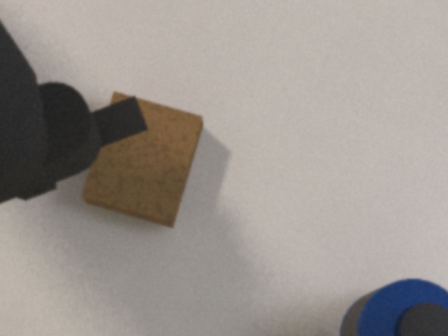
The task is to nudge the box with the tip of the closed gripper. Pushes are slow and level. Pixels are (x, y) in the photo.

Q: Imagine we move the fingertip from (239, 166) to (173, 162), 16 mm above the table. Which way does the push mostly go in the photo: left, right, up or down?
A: left

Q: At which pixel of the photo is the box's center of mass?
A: (143, 160)

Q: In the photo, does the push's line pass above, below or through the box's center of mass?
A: Through it

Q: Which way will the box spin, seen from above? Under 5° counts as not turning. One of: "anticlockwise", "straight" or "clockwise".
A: straight
